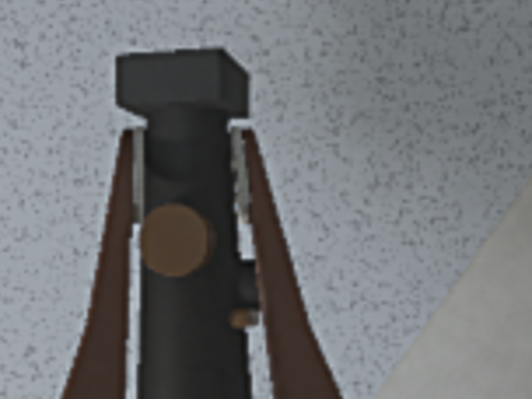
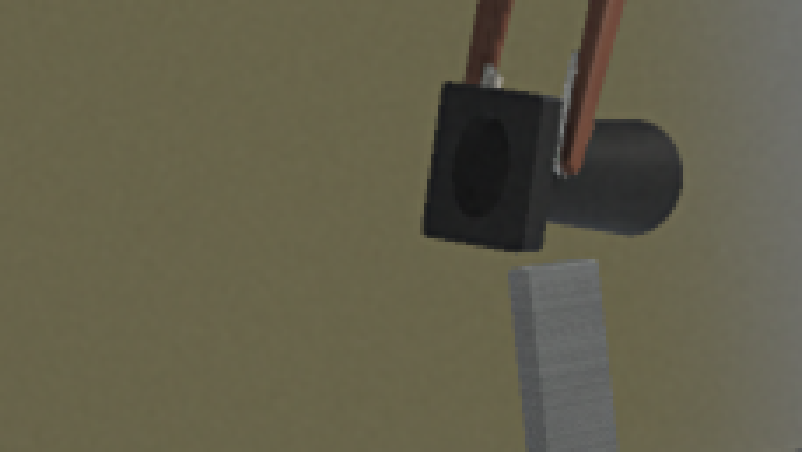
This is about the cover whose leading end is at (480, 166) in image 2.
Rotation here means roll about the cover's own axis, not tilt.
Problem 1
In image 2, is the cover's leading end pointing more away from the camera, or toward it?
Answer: toward

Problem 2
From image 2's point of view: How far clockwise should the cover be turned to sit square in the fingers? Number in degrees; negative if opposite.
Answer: -15
